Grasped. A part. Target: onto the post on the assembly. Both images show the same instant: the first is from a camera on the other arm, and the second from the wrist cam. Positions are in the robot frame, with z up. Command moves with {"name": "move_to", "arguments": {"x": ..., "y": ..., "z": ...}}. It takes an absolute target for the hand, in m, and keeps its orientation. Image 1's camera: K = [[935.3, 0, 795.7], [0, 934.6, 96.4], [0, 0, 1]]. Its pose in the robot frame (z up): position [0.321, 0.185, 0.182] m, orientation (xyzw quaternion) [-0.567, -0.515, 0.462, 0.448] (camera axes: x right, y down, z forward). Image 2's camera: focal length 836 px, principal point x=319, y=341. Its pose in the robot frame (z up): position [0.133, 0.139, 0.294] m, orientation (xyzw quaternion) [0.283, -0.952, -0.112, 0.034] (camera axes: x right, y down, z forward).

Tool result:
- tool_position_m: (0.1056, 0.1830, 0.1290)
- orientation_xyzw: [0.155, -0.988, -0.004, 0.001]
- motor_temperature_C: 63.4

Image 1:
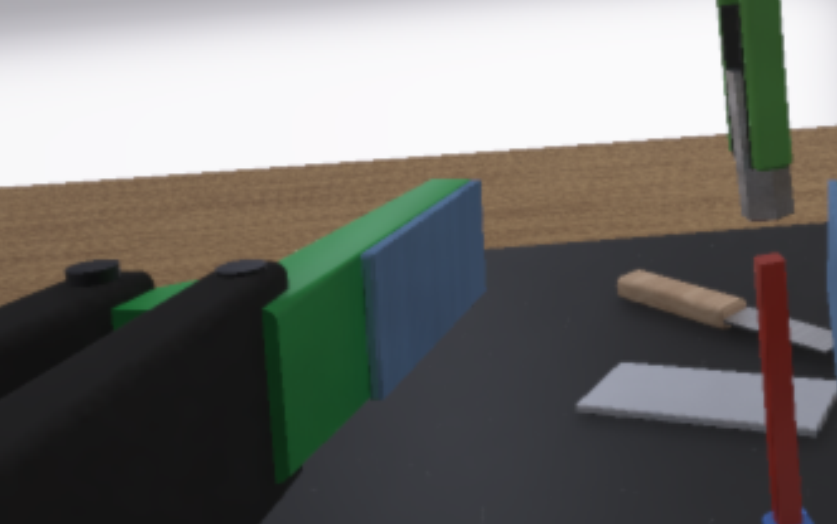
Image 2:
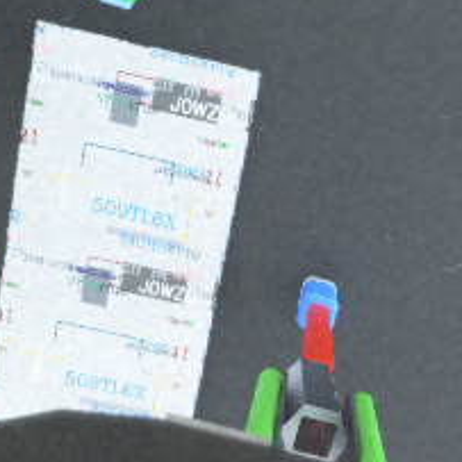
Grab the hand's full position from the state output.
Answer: (0.1056, 0.1830, 0.1290)
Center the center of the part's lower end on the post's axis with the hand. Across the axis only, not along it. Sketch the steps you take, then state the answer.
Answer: Now at (0.1056, 0.1830, 0.1290)
Move by (-0.0021, -0.0005, 0.0000)
x: 0.1056 - 0.0021 = 0.1035
y: 0.1830 - 0.0005 = 0.1825
z: 0.1290 + 0.0000 = 0.1290
Final answer: {"name": "move_to", "arguments": {"x": 0.1035, "y": 0.1825, "z": 0.1290}}
